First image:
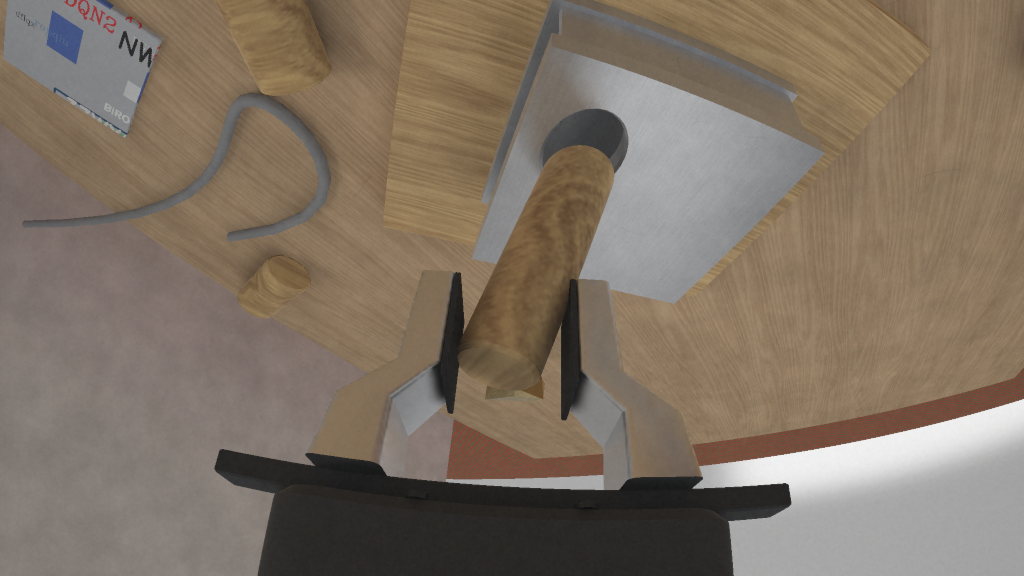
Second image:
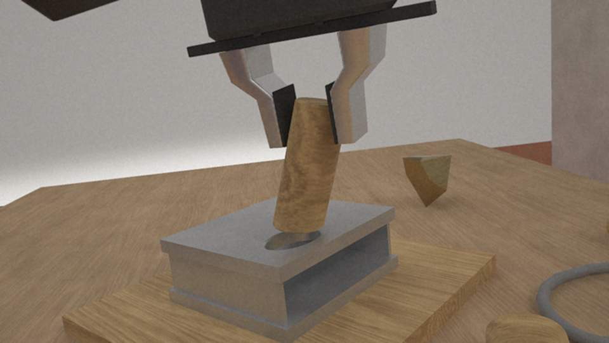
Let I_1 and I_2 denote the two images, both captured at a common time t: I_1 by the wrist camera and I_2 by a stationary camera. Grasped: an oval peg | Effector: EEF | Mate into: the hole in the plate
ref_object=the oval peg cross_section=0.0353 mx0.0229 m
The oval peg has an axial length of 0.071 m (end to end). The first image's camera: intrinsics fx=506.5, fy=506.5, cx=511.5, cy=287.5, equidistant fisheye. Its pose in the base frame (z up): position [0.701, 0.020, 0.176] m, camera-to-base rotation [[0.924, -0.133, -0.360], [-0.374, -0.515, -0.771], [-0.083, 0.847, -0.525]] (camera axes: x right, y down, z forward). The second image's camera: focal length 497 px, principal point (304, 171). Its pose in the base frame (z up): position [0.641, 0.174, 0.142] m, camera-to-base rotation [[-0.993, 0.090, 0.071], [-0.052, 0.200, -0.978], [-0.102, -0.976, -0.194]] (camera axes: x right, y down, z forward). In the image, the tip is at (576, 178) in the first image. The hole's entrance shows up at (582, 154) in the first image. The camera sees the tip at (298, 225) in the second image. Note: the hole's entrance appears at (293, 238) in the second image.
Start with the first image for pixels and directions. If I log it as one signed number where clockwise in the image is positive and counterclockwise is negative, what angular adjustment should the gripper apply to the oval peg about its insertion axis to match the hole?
-4°

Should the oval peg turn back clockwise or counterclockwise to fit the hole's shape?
counterclockwise

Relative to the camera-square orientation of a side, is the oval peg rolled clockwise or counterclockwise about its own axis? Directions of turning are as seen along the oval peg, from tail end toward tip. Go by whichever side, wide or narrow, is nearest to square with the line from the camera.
Clockwise

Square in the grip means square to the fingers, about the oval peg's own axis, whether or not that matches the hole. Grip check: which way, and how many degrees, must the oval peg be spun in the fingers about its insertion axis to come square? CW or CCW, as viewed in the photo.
CCW 17°

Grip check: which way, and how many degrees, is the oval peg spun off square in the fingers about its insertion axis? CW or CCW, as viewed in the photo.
CW 17°

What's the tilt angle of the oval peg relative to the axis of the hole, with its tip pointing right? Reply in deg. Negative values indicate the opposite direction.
17

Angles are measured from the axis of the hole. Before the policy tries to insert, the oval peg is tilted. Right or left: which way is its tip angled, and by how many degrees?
Right, 17 degrees

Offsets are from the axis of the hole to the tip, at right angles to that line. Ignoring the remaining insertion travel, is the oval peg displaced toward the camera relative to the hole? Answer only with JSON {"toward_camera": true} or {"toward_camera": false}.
{"toward_camera": false}

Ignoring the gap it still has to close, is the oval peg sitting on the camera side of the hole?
No

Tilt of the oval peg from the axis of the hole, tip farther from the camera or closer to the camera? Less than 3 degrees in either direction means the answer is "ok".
ok

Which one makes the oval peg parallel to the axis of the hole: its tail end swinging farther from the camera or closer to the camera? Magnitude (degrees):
Closer, 1 degree
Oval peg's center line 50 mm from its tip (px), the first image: (522, 305)
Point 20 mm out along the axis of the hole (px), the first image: (583, 199)
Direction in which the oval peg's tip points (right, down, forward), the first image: [0.37, -0.82, 0.44]
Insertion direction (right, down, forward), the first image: [0.08, -0.85, 0.53]
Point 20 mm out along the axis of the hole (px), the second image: (289, 203)
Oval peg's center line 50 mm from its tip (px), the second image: (315, 139)
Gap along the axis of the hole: 5.7 mm
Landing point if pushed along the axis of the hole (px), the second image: (299, 234)
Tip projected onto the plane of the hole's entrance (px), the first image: (576, 166)
